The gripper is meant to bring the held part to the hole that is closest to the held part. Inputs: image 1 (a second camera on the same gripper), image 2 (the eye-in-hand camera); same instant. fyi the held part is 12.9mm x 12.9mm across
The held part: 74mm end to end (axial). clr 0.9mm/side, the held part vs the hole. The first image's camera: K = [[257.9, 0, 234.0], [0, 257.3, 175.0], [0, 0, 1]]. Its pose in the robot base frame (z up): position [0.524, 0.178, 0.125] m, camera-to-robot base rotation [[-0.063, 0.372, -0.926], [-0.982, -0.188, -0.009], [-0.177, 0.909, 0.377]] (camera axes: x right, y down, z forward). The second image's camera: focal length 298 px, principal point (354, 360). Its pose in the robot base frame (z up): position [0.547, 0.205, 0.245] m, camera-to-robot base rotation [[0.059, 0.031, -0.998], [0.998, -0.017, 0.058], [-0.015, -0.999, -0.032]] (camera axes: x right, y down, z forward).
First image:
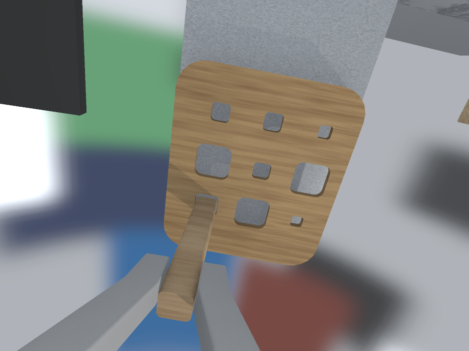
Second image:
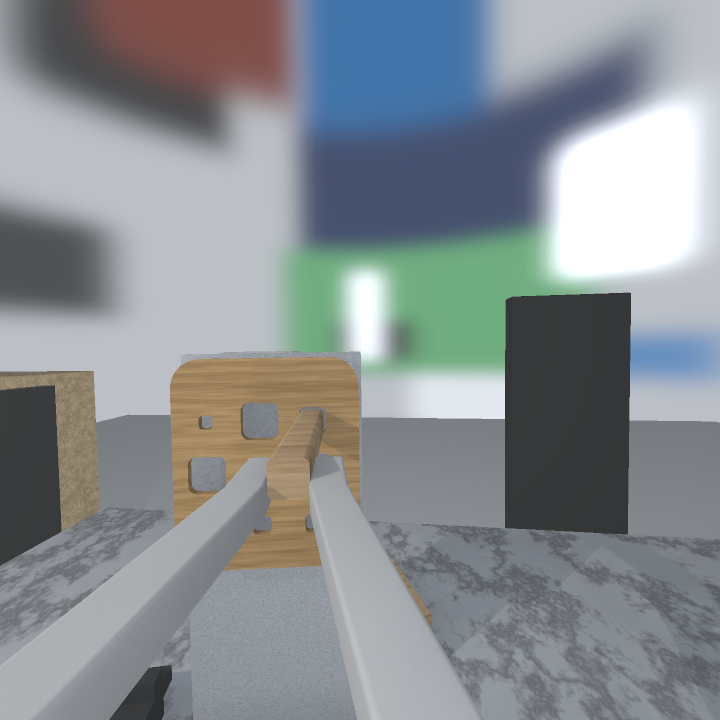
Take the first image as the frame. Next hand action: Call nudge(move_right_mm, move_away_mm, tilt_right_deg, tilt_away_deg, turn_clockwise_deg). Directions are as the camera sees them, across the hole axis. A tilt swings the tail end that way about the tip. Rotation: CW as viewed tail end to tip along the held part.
nudge(-0.3, 0.1, 0, 0, 0)
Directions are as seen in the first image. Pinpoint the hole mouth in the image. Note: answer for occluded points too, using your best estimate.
(206, 205)
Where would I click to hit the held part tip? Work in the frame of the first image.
(206, 206)
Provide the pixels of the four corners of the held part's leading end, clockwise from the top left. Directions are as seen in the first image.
(197, 195), (217, 199), (214, 217), (194, 213)
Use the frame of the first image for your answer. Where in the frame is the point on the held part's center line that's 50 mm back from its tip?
(189, 261)
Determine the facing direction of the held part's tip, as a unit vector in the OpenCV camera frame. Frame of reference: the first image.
[0.05, -0.37, 0.93]
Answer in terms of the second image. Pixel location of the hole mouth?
(312, 420)
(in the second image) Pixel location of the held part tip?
(312, 421)
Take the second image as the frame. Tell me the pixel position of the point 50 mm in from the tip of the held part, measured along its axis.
(299, 451)
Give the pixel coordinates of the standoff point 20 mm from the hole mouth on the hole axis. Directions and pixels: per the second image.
(309, 429)
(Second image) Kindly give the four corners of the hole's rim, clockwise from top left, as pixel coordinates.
(299, 407), (325, 406), (326, 432), (299, 433)
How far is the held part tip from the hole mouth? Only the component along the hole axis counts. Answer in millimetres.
2 mm
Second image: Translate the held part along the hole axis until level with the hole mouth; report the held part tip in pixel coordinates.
(312, 420)
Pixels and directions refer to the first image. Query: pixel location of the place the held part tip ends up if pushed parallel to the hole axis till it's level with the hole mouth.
(206, 205)
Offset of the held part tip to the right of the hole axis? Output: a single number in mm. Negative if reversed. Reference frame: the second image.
0
